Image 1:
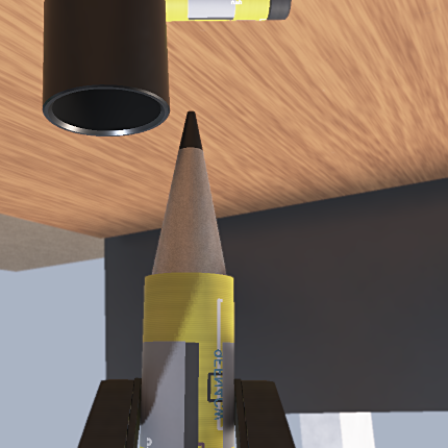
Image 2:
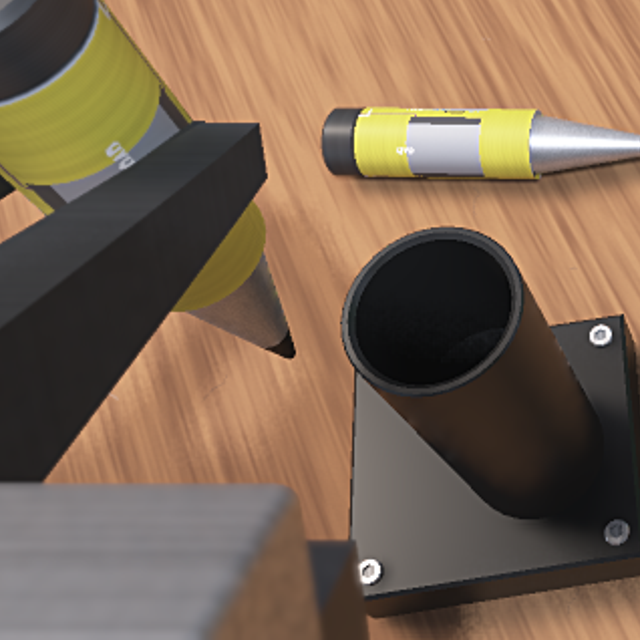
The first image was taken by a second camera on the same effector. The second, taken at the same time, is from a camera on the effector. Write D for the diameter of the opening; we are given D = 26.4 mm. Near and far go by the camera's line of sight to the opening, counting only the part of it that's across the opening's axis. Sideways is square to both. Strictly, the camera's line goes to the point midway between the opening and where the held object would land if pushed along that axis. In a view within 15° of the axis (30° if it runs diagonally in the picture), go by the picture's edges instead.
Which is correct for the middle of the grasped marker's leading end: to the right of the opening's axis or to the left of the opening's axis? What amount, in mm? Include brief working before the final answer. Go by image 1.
Leading end at (191, 112), opening at (107, 114)
Gap along the axis ≈ 4.6 mm
Pushed straight in, it lands at (190, 94)
Its miss has a component of 83.6 px to the right
Scale that way ≈ 4.22 px/mm
Offset = 83.6 / 4.22 = 19.8 mm
=> 19.8 mm right

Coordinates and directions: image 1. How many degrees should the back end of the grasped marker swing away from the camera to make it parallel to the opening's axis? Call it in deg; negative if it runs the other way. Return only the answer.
0

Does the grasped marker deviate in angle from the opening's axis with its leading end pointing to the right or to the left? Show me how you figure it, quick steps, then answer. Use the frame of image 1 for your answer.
Leading end at (191, 112)
50 mm back along its center line: (188, 336)
If it were straight, that would be at (203, 335)
The difference has a component of 14.5 px to the left
At about 4.81 px/mm, that's 14.5 / 4.81 = 3.0 mm
Its back end leans asin(3.0 / 50) = 3° that way, so its leading end points to the right
=> Right

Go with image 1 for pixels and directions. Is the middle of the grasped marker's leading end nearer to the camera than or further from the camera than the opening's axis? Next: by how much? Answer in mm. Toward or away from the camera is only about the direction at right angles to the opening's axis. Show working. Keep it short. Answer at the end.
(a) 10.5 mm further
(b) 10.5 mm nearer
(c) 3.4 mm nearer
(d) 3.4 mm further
Image 1: leading end at (191, 112), opening at (107, 114)
Image 2: leading end at (290, 353), opening at (431, 307)
Let g be the gap along the axis, d the offset away from image 1's camera, and s the offset to the right in image 1
s ≈ 19.8 mm
In image 1 it looks -0.5 mm out along the axis: 0.92 g + 0.4 d - 0.03 s = -0.5
In image 2 it looks -21.7 mm across the axis (right is positive): 0.67 d - 0.74 s = -21.7
Solving: g = 4.7 mm, d = -10.5 mm
=> b
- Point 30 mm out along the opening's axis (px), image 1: (108, 234)
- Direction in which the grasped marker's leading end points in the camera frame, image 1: [0.01, -0.96, 0.26]
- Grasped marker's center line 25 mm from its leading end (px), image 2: (231, 288)
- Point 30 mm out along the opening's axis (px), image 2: (371, 224)
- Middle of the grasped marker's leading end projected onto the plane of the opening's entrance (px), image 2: (301, 364)
